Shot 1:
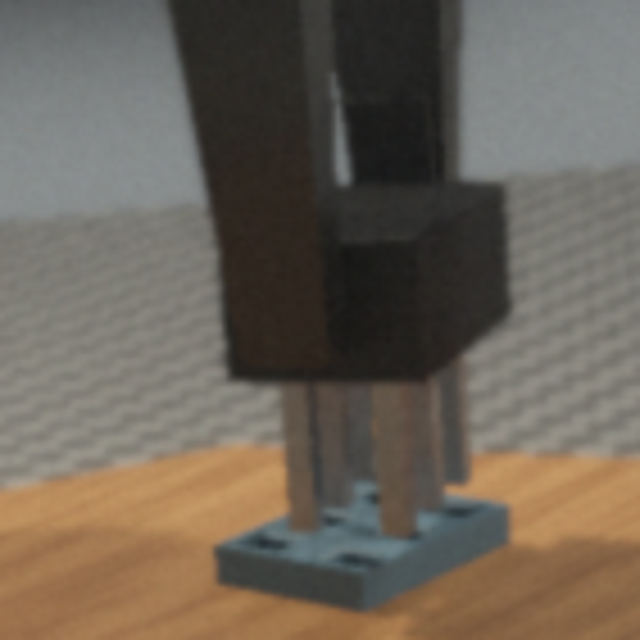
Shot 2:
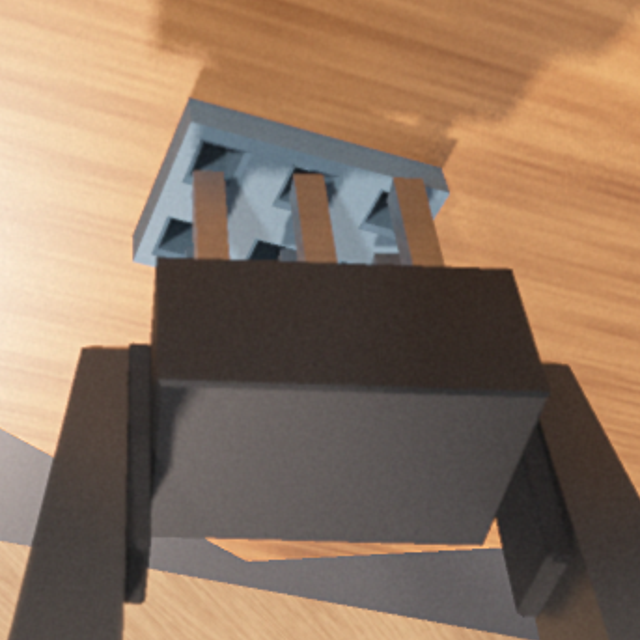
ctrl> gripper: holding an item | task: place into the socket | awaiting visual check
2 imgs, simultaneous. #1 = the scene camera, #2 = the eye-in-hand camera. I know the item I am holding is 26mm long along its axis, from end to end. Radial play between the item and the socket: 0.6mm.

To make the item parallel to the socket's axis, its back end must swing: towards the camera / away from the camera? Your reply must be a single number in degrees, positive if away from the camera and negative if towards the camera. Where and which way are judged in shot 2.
-2

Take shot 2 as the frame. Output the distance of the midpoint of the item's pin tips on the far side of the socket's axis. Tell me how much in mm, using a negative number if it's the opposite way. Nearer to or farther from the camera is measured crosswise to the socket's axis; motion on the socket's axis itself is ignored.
-1.7

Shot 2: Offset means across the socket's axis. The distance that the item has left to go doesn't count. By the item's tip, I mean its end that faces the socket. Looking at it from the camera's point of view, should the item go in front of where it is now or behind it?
behind

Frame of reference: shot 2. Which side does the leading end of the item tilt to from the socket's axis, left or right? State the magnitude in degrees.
2° right

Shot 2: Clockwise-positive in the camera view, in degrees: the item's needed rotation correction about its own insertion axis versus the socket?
16°
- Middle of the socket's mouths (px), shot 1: [363, 524]
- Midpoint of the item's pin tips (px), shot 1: [383, 505]
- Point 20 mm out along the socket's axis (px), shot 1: [358, 300]
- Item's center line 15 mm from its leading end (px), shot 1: [372, 337]
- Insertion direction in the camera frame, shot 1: [0.08, 0.96, 0.26]
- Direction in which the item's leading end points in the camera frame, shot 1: [0.11, 0.97, 0.23]
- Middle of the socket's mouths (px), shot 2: [287, 228]
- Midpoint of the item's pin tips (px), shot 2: [299, 224]
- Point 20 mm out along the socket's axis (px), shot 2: [316, 395]
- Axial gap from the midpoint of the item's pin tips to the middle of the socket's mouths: 2.0 mm
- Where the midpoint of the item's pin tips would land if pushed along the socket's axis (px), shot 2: [296, 210]
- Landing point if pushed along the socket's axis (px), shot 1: [383, 527]
